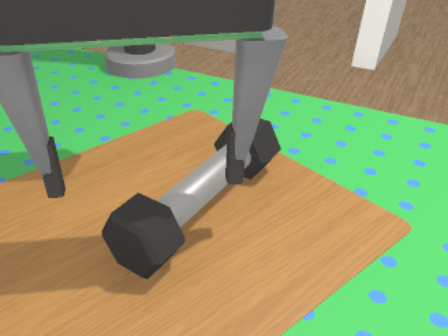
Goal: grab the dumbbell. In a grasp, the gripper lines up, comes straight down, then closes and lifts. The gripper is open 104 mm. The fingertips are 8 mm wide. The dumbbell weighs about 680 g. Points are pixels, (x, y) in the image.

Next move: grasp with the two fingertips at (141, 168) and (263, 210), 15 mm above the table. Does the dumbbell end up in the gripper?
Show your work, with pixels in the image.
Way in: clear.
The fingers overlap it by 18 mm from their tips.
Width at the pads: 24 mm
Once gripped, the pads press on it head-on.
Weight: about 680 g
Center of mass: (201, 185), 4 mm horizontally from the middle of where it's gripped
The pads can hold that.
Answer: Yes.
